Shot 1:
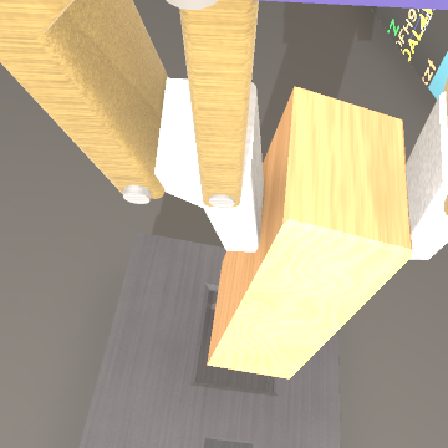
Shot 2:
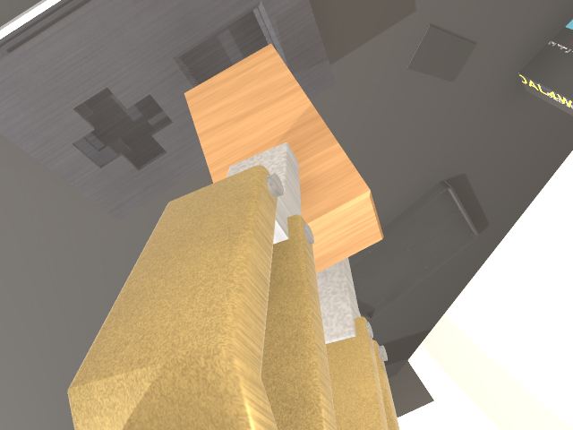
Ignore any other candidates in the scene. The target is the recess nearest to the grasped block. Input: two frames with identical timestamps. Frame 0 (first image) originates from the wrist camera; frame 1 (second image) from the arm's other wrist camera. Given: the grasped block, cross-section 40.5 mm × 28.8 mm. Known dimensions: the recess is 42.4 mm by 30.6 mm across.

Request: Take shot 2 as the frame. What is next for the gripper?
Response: Swing the grasped block's tail end 2.9° to the right and 6.0° toward the top of the picture, pivoting on its tip. Shift the grasped block 4.9 mm to the right and 3.4 mm toward the top of the picture. Then push it straight in.
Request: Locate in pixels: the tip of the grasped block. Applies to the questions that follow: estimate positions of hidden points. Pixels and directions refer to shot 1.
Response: (253, 319)
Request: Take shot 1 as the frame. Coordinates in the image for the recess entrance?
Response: (240, 337)
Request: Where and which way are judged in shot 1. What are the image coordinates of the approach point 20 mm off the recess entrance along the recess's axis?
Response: (249, 312)
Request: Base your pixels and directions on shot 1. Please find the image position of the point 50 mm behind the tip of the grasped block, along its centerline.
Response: (299, 247)
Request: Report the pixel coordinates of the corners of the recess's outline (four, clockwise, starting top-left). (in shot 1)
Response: (209, 287), (279, 299), (274, 391), (195, 380)
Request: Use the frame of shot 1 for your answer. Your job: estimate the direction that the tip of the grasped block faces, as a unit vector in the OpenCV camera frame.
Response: [-0.31, 0.47, 0.83]
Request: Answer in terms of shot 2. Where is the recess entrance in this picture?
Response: (235, 62)
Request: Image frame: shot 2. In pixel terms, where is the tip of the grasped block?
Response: (242, 93)
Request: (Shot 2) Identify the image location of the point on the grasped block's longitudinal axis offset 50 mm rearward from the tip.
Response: (279, 170)
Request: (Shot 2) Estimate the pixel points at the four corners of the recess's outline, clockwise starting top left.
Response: (179, 58), (259, 7), (284, 65), (214, 110)
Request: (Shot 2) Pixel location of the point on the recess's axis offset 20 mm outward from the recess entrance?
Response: (248, 79)
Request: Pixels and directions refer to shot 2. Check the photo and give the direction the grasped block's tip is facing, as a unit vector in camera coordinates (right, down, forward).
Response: [-0.35, -0.73, 0.59]
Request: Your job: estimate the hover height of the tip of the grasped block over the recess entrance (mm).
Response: 25.0 mm
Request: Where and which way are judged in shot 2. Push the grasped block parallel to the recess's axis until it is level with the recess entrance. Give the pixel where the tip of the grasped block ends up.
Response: (226, 70)
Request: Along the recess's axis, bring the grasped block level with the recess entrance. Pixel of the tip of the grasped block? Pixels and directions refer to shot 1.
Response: (242, 350)
